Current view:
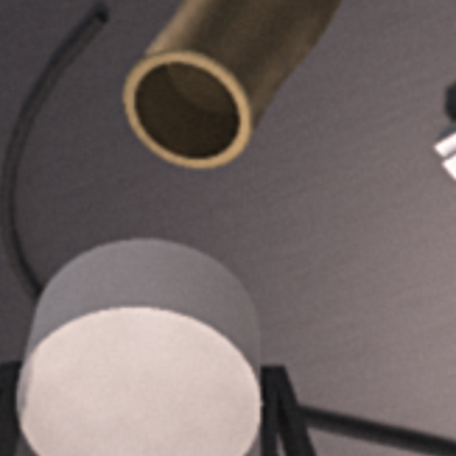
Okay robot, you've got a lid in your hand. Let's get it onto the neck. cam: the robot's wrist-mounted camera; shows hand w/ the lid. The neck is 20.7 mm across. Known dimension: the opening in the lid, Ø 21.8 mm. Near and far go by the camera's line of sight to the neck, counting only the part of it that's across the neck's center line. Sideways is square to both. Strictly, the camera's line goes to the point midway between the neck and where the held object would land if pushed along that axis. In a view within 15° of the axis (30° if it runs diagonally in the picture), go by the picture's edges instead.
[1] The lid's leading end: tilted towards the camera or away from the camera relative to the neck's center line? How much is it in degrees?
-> Away, 13°
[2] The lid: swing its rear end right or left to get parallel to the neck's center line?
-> Left
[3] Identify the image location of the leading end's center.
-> (147, 332)
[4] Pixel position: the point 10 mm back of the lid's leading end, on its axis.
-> (141, 387)
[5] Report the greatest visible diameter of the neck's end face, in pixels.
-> 132 px
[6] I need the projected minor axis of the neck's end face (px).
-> 105 px
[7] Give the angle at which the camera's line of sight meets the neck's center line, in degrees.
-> 37°
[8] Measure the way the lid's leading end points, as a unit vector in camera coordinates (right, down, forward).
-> [0.00, -0.46, 0.89]
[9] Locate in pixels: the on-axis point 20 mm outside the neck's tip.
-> (137, 184)
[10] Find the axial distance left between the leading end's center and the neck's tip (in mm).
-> 47 mm
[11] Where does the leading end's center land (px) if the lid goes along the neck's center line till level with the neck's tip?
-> (263, 127)
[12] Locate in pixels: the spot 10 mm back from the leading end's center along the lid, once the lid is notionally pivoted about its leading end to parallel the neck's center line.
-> (114, 390)
